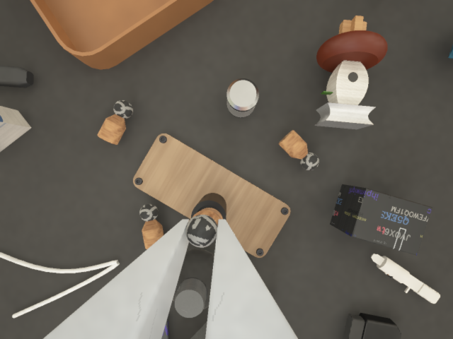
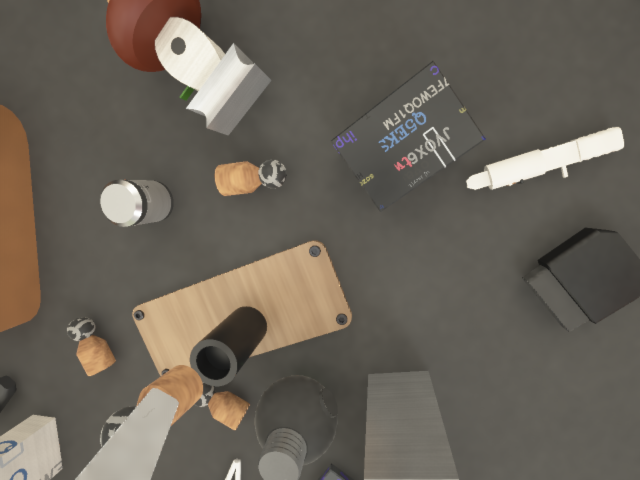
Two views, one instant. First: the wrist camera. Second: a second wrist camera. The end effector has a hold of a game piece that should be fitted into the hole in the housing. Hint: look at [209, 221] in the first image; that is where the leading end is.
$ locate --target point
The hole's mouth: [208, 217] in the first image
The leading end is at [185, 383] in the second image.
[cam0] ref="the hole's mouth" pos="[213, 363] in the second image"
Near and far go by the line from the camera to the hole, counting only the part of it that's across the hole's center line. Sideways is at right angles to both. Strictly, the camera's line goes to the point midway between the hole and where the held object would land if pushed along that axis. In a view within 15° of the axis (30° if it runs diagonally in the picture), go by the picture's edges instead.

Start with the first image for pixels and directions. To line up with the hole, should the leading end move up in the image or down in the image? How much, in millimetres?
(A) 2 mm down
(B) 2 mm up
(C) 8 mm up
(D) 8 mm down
A
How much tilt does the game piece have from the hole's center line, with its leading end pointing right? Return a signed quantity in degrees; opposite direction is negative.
2
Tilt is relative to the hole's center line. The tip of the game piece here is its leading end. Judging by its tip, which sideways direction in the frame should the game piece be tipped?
Left
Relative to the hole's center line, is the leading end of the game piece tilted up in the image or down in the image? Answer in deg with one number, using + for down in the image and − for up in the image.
6
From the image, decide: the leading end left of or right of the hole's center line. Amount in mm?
2 mm right
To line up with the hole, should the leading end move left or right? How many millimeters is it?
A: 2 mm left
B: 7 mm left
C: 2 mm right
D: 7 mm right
A
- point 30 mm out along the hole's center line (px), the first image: [203, 230]
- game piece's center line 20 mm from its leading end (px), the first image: [204, 228]
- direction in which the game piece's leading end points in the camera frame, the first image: [0.03, 0.06, 1.00]
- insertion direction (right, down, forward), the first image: [0.00, -0.03, 1.00]
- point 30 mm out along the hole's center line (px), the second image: [172, 407]
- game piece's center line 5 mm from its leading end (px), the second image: [177, 390]
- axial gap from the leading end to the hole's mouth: 20 mm
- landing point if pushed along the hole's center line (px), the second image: [211, 356]
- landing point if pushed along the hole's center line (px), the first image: [211, 214]
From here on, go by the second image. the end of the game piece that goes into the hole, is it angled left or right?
right
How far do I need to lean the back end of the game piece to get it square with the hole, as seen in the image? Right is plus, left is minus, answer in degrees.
5°
